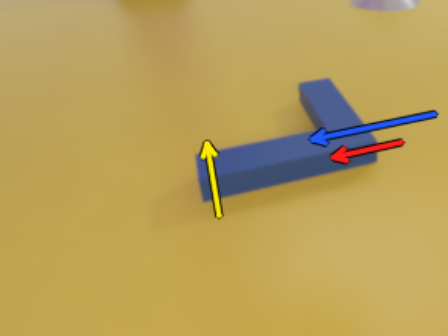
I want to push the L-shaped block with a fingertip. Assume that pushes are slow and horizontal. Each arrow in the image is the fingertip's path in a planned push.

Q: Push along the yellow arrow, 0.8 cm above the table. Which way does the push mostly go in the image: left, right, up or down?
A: up

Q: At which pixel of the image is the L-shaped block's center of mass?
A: [305, 137]

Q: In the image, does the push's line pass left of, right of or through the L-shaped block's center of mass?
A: Left of it

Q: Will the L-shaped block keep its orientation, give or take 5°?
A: No.
